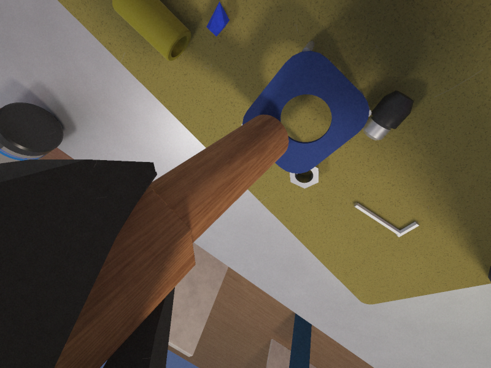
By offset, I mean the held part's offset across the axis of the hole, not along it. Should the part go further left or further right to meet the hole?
right
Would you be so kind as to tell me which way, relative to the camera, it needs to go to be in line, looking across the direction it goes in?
Toward the camera
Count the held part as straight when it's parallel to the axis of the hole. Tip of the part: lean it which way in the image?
Left
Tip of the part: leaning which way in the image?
Right
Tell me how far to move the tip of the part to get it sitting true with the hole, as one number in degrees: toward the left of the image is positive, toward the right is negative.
16.1°
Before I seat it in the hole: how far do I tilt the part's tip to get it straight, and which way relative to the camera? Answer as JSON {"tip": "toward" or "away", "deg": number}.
{"tip": "away", "deg": 6.4}
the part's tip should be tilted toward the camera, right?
no
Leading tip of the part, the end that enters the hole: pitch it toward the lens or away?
Away
